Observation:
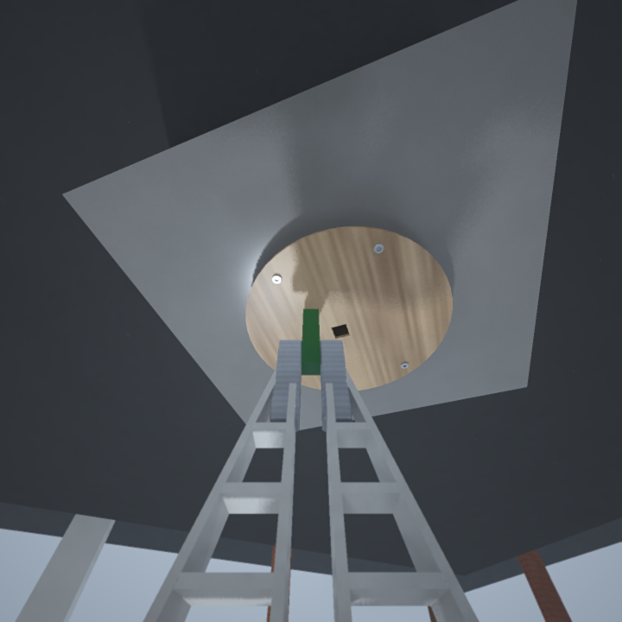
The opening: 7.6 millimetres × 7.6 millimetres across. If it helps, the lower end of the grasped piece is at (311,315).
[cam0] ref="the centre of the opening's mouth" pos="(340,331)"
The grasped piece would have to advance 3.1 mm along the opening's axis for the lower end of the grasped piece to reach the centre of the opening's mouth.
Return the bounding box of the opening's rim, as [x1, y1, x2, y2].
[331, 324, 349, 338]
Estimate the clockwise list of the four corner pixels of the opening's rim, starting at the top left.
(331,327), (345,324), (349,335), (335,338)
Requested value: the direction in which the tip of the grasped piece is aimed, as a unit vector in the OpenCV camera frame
[0.00, -0.59, 0.81]
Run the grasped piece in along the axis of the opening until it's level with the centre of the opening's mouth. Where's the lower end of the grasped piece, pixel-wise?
(311,311)
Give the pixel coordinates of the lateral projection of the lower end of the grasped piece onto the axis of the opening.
(341,335)
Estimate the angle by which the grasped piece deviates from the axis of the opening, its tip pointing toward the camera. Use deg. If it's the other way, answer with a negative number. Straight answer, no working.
0
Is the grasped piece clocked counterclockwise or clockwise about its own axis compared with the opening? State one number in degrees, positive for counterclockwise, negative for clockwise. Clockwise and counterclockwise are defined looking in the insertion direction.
-19
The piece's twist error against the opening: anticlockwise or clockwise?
The twist error is clockwise.
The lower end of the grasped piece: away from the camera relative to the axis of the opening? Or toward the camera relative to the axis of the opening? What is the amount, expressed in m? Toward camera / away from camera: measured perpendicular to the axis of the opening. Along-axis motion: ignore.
toward, 0.0138 m
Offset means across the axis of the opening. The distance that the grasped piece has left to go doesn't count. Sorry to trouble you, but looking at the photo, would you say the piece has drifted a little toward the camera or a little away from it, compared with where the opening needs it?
toward
